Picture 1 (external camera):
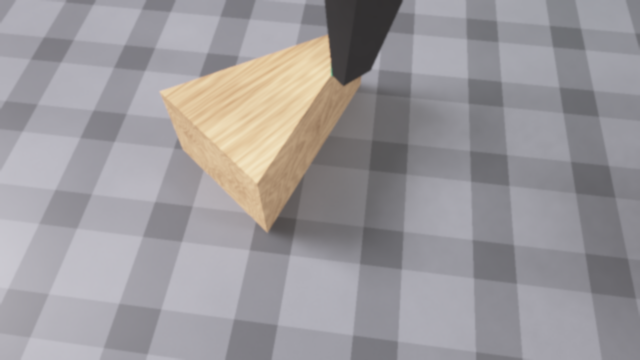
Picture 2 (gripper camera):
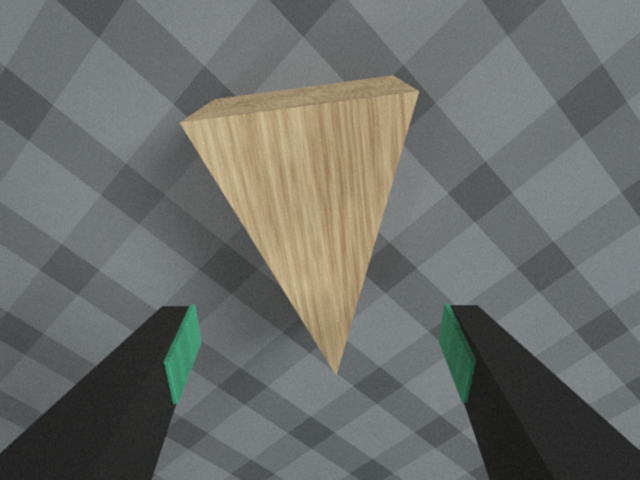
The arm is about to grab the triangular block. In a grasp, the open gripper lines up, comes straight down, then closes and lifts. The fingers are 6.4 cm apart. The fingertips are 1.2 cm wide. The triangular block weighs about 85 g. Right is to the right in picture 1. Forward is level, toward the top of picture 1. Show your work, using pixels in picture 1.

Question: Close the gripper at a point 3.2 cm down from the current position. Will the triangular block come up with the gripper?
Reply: Open fingertips: (257, 37) and (340, 121)
Their height above the table: 4.1 cm
Way in: clear.
The fingers overlap it by 0.3 cm from their tips.
Width at the pads: 3.5 cm
Once gripped, the pads press on it about 20° from head-on.
Weight: about 85 g
Center of mass: (269, 124), 1.8 cm horizontally from the middle of where it's gripped
The pads can hold that.
Answer: Yes.
